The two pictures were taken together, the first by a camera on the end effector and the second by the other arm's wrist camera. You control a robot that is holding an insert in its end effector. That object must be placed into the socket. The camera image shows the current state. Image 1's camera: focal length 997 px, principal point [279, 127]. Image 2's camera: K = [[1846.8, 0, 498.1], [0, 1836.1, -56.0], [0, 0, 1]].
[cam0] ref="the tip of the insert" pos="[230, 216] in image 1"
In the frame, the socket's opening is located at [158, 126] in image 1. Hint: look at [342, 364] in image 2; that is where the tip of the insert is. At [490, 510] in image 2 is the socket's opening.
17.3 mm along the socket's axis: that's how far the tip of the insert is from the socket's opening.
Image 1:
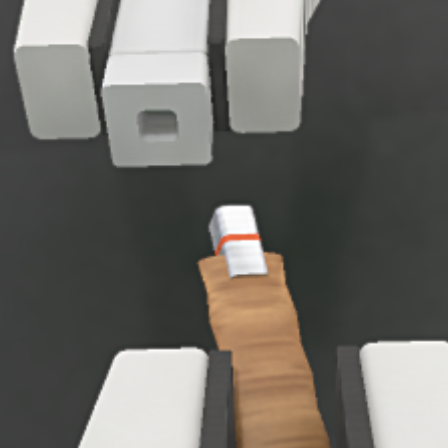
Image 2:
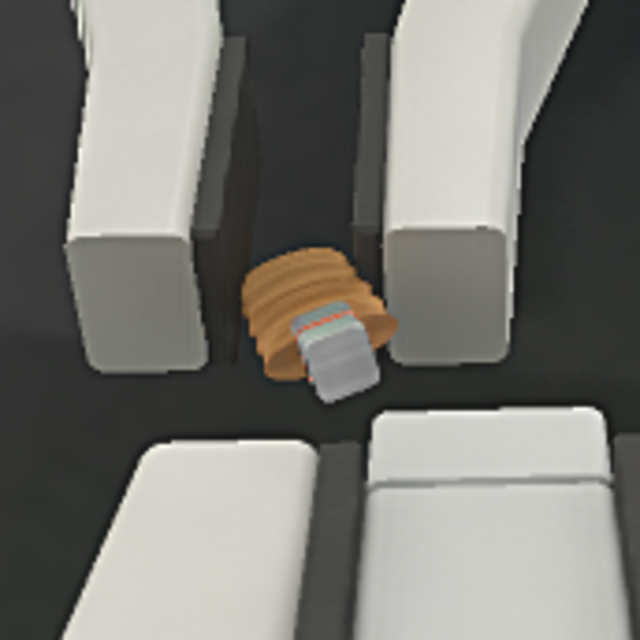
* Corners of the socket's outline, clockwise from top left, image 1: [136, 110], [176, 109], [179, 141], [140, 142]
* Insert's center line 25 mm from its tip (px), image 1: [279, 428]
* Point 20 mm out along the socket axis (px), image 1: [144, 235]
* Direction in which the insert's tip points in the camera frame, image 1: [-0.22, -0.79, 0.58]
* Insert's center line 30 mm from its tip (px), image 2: [296, 286]
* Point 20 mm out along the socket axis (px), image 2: [487, 339]
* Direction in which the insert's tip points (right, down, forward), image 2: [0.21, -0.01, -0.98]
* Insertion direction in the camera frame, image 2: [0.02, 0.28, -0.96]
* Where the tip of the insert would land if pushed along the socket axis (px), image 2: [322, 516]
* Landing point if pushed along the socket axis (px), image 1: [233, 124]
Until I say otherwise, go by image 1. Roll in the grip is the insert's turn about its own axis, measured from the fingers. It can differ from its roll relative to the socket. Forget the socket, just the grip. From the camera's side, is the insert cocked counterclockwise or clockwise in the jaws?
clockwise
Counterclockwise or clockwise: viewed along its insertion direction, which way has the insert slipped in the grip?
It has slipped clockwise in the grip.
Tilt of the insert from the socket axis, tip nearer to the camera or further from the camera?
Nearer
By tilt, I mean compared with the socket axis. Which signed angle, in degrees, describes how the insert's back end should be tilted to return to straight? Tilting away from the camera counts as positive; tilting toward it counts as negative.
-15°
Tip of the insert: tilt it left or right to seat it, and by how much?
Right by 14°
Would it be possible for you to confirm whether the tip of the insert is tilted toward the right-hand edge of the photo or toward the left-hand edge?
It is tilted toward the left-hand edge.
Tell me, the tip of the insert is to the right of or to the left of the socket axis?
Right
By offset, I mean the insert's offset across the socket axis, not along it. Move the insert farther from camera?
Yes
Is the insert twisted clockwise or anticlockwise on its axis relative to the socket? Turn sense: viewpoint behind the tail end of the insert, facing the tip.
Clockwise
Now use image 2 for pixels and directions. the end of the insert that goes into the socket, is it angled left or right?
right
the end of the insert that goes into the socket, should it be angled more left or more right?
left
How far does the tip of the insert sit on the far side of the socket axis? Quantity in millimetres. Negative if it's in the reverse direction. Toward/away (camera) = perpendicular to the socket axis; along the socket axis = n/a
+0.9
